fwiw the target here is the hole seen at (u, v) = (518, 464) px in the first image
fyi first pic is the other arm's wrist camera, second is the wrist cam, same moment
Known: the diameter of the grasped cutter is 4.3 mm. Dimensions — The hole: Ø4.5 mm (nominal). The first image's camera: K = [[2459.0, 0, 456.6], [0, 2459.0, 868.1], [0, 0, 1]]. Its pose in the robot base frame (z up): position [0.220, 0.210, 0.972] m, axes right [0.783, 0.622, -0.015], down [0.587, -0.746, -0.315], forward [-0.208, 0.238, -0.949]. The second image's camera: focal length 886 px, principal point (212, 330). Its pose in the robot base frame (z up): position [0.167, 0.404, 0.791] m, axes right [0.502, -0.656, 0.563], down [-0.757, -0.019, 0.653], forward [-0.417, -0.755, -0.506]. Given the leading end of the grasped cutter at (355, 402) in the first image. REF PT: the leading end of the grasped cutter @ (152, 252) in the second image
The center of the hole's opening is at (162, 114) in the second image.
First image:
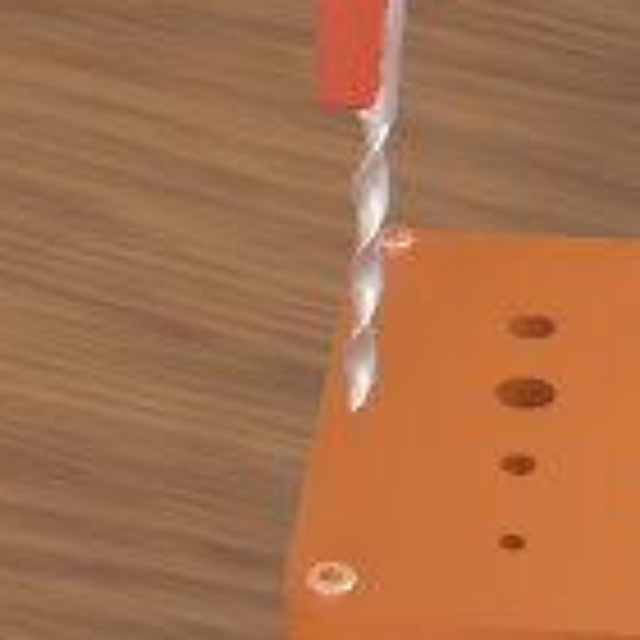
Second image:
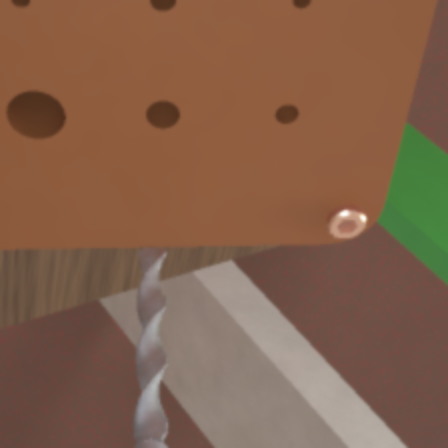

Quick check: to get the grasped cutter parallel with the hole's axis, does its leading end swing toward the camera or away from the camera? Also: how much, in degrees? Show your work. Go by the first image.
Leading end at (355, 402)
30 mm back along its center line: (373, 162)
If it were straight, that would be at (353, 164)
The difference has a component of 3.1 px away from the camera
At about 4.02 px/mm, that's 3.1 / 4.02 = 0.8 mm
Its tail end leans asin(0.8 / 30) = 2° that way, so its leading end points toward the camera
=> away, 2 degrees

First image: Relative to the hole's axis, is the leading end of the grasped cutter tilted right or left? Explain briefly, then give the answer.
Leading end at (355, 402)
30 mm back along its center line: (373, 162)
If it were straight, that would be at (353, 164)
The difference has a component of 19.1 px right
At about 9.05 px/mm, that's 19.1 / 9.05 = 2.1 mm
Its tail end leans asin(2.1 / 30) = 4° that way, so its leading end points left
=> left

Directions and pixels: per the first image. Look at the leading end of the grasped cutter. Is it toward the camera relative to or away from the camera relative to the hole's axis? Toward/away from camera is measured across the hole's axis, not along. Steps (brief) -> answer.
The first image: leading end at (355, 402), hole at (518, 464)
The second image: leading end at (152, 252), hole at (162, 114)
Let g be the gap along the axis, d the offset away from the first image's camera, and s the offset to the right in the first image
s ≈ -19.6 mm
In the first image it looks 6.4 mm out along the axis: 0.85 g + 0.53 d + 0.02 s = 6.4
In the second image it looks -2.5 mm across the axis (right is positive): -1.0 d - 0.02 s = -2.5
Solving: g = 6.2 mm, d = 2.9 mm
=> away
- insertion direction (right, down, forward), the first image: [-0.02, 0.75, 0.66]
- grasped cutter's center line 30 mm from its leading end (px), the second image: (150, 414)
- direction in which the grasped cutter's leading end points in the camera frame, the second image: [-0.04, -0.73, 0.69]
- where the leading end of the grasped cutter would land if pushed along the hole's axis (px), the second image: (151, 222)
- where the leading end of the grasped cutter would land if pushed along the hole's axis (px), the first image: (355, 447)

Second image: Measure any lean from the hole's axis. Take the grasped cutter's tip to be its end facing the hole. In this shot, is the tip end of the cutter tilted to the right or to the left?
It's tilted to the right.
